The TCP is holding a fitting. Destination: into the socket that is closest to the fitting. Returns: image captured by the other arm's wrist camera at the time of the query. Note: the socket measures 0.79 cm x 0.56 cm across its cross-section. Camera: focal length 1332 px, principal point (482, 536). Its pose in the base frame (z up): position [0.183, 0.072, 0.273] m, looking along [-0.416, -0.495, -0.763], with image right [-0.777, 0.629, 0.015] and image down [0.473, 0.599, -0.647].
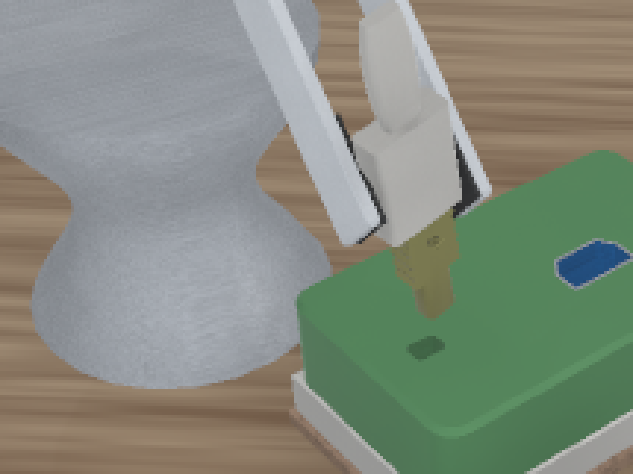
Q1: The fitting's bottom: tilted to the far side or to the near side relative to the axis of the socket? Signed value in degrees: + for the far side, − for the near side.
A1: 8

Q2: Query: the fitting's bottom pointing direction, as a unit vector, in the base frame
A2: [-0.18, -0.04, -0.98]

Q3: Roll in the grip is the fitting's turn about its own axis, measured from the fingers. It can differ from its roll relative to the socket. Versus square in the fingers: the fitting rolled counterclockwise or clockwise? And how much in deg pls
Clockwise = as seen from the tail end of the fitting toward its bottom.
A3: Unclear from this view: probably between 17 degrees clockwise and 13 degrees counterclockwise. A closer look or another angle would help.

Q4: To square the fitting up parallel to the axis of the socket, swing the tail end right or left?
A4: right

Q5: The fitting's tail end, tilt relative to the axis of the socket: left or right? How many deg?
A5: 7 degrees left

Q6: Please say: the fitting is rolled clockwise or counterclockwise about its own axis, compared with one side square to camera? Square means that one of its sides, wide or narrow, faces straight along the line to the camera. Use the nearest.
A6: counterclockwise

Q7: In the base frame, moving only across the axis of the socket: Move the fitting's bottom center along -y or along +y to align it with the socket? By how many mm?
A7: 2 mm -y

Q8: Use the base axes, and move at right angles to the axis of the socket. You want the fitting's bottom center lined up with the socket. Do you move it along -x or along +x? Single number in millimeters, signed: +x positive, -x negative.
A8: 1

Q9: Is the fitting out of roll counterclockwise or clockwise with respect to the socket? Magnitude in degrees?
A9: Unclear from this view: somewhere between 5 degrees clockwise and 24 degrees counterclockwise. I'd look again from closer, or from another side.

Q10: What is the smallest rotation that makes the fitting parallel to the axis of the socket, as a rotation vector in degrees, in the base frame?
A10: [3, -11, 0]

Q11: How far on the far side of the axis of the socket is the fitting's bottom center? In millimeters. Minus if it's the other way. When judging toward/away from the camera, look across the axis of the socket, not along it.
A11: -1
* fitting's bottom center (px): (436, 305)
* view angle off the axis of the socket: 48 degrees
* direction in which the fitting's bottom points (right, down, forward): [0.10, 0.52, 0.85]
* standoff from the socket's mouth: 12 mm
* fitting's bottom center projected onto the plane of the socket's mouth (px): (436, 349)
